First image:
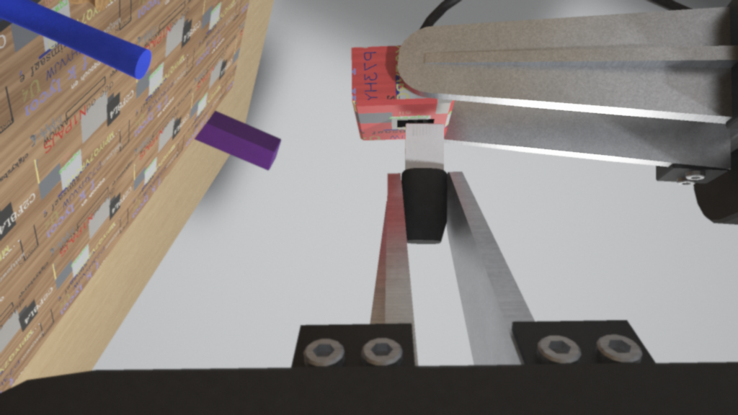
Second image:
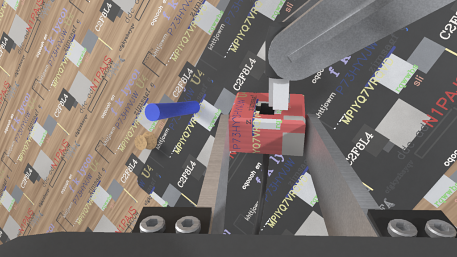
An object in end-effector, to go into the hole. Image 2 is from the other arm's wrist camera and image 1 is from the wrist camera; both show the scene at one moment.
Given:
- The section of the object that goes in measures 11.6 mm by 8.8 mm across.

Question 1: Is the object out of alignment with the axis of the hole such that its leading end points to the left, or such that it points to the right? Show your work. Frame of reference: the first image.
Leading end at [424, 126]
30 mm back along its center line: [423, 221]
If it were straight, that would be at [427, 221]
The difference has a component of 4.3 px to the left
At about 3.31 px/mm, that's 4.3 / 3.31 = 1.3 mm
Its back end leans asin(1.3 / 30) = 2° that way, so its leading end points to the right
Final answer: right

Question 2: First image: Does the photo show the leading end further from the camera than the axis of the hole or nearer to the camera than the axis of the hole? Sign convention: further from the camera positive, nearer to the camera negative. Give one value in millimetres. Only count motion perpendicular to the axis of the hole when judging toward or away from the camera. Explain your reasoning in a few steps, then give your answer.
The first image: leading end at [424, 126], hole at [415, 123]
The second image: leading end at [280, 104], hole at [267, 108]
Let g be the gap along the axis, d the offset away from the first image's camera, and s the offset to the right in the first image
s ≈ 2.7 mm
In the first image it looks 1.2 mm out along the axis: 0.94 g + 0.34 d = 1.2
In the second image it looks 6.2 mm across the axis (right is positive): -1.0 d - 0.01 s = 6.2
Solving: g = 3.5 mm, d = -6.2 mm
Final answer: -6.2

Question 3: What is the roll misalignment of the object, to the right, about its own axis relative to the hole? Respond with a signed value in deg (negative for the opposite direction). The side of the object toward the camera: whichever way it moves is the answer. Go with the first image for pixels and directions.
1

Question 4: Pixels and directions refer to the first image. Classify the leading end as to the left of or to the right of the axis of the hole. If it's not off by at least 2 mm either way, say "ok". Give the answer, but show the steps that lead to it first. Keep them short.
Leading end at [424, 126], hole at [415, 123]
Gap along the axis ≈ 3.6 mm
Pushed straight in, it lands at [423, 116]
Its miss has a component of 8.6 px to the right
Scale that way ≈ 3.13 px/mm
Offset = 8.6 / 3.13 = 2.7 mm
Final answer: right
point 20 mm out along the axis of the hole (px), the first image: [417, 182]
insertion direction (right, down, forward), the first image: [-0.02, -0.98, 0.19]
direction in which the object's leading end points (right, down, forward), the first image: [0.03, -0.98, 0.17]
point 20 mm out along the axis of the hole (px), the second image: [268, 69]
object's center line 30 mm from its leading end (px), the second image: [282, 39]
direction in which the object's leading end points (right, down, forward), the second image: [0.05, 0.88, 0.47]
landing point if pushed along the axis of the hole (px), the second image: [280, 111]

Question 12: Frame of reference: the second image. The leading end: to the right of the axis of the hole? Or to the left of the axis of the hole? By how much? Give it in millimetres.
right, 6.3 mm
